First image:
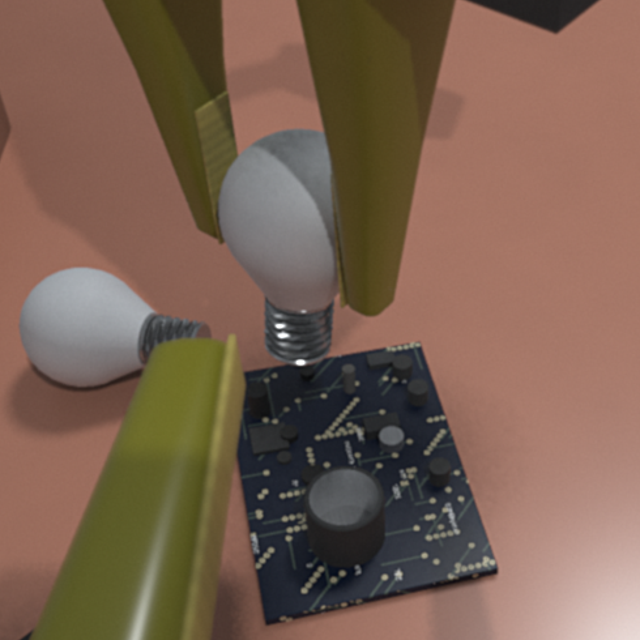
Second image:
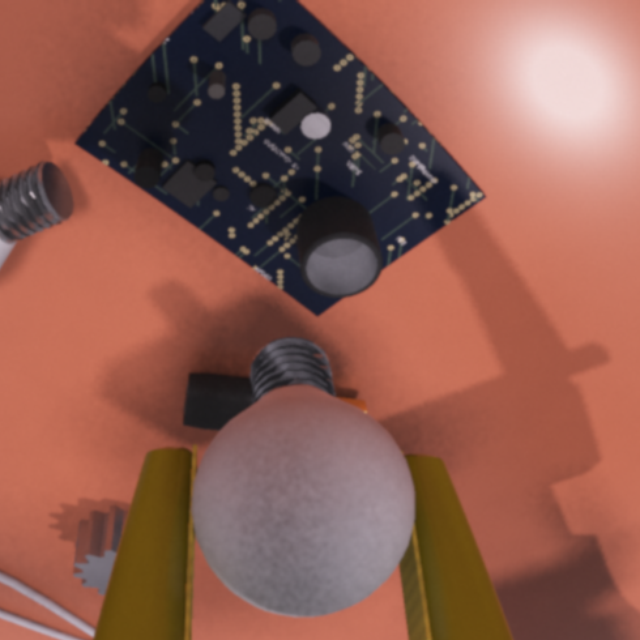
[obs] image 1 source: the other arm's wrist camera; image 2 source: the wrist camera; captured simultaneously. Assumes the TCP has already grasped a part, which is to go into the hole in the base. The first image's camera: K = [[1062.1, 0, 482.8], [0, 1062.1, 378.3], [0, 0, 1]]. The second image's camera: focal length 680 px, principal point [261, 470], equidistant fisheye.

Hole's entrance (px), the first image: [343, 496]
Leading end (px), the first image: [298, 346]
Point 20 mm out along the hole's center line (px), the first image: [339, 440]
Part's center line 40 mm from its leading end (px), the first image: [303, 173]
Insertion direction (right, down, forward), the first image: [-0.05, 0.68, 0.73]
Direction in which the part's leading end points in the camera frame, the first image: [-0.13, 0.77, 0.62]
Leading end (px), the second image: [290, 368]
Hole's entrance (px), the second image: [341, 267]
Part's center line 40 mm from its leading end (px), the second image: [307, 551]
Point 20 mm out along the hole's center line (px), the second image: [352, 329]
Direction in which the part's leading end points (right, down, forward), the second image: [-0.02, -0.70, 0.71]
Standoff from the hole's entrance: 36 mm
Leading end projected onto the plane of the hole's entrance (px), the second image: [281, 246]
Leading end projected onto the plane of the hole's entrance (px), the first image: [310, 455]

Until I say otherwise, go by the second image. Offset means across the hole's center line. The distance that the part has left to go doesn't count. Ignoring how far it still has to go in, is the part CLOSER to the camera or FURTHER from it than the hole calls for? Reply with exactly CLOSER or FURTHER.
CLOSER

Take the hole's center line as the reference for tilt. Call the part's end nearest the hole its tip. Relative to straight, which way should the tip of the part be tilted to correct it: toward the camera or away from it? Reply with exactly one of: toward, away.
toward

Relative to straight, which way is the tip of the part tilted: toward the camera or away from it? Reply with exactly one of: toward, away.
away

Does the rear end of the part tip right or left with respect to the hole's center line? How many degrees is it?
Right, 2°

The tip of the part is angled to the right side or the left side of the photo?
It is angled to the left side.
